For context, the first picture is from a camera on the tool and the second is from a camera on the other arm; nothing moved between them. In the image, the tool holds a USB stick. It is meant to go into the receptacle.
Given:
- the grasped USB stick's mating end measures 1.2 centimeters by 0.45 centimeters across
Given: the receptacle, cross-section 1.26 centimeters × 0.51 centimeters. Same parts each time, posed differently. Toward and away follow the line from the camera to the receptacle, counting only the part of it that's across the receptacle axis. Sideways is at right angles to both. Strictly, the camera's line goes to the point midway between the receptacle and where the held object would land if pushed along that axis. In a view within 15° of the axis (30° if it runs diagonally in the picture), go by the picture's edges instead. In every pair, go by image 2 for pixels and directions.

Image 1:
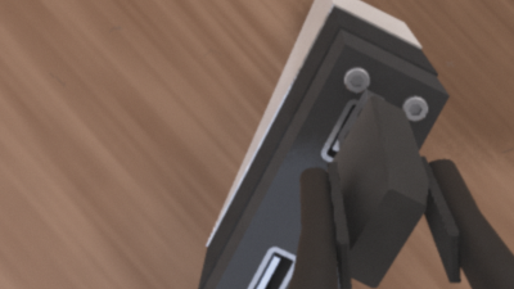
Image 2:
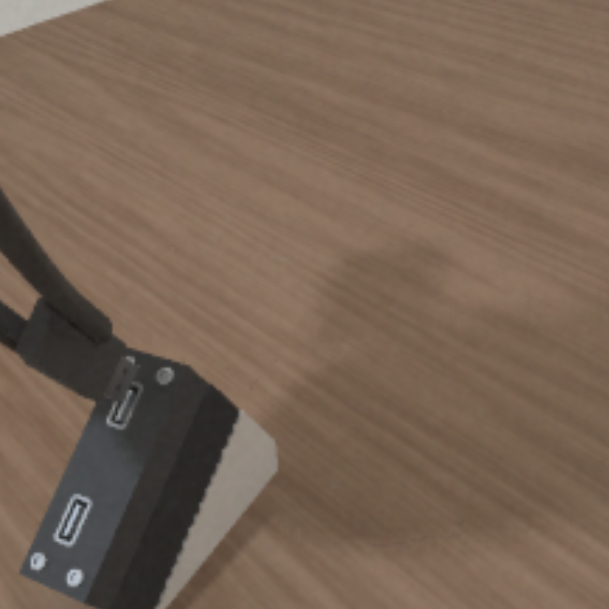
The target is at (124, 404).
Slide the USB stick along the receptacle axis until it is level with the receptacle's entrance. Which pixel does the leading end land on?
(130, 388)

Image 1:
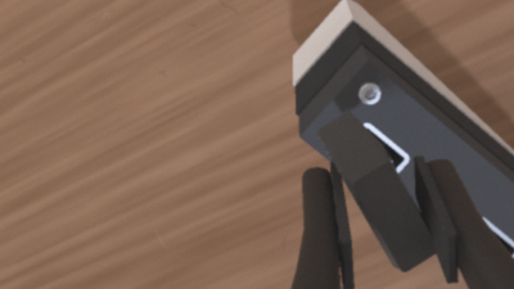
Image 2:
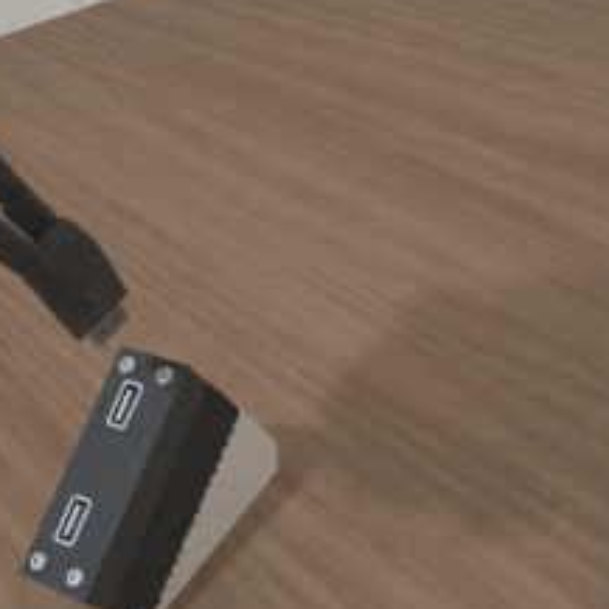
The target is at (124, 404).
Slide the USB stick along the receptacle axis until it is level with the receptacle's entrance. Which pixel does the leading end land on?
(149, 361)

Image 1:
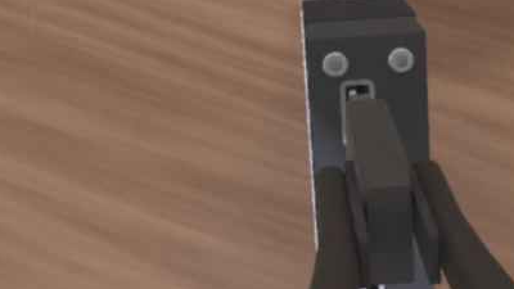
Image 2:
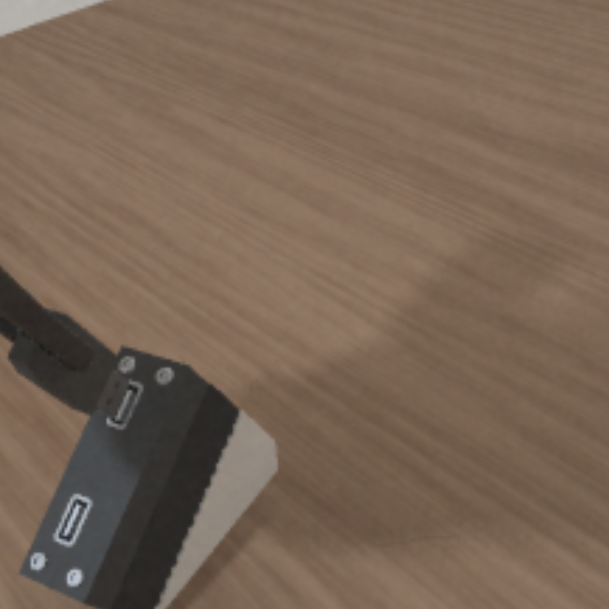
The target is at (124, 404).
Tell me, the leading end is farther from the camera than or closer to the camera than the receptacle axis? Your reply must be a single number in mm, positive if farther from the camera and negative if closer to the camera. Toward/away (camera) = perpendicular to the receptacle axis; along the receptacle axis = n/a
0.0
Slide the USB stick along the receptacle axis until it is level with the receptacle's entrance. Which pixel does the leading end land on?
(124, 404)

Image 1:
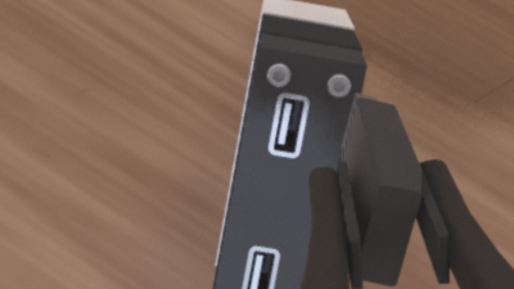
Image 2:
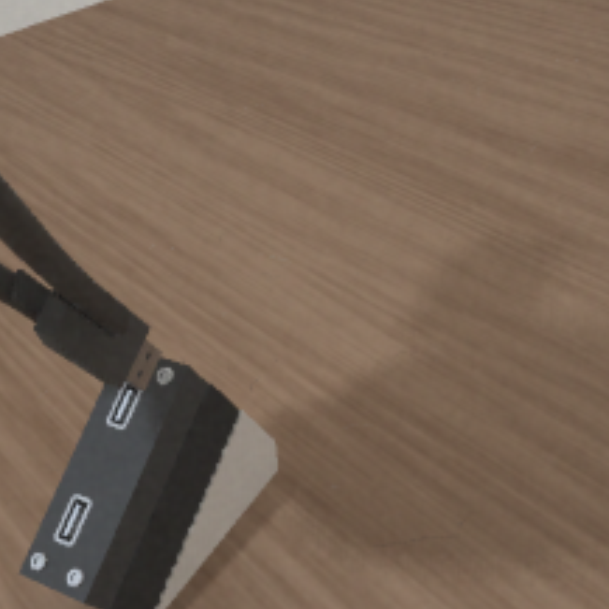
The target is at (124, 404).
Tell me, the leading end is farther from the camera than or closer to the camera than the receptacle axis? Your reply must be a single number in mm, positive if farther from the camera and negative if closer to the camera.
-9.9
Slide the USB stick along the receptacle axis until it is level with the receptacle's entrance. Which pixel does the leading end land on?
(171, 390)

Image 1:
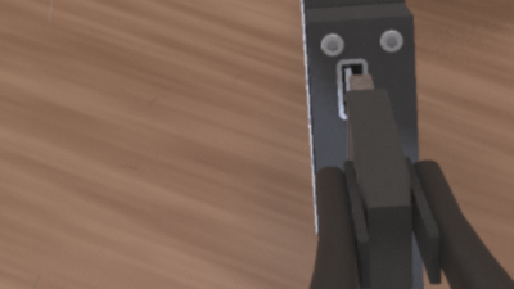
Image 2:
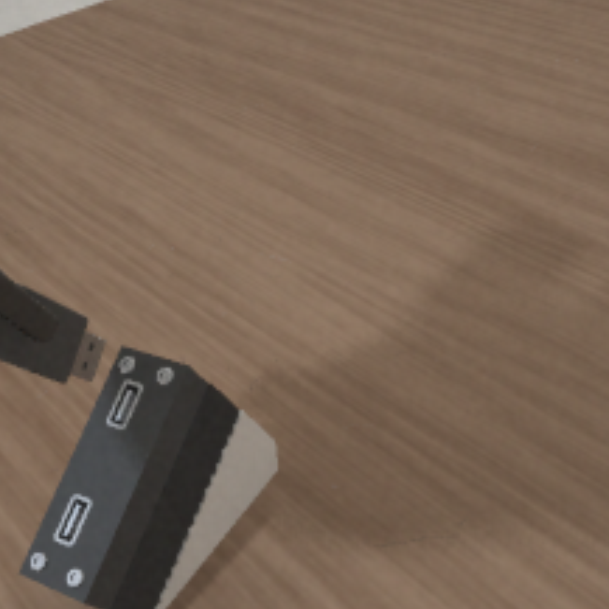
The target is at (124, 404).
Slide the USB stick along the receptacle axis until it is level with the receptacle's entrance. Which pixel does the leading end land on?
(131, 389)
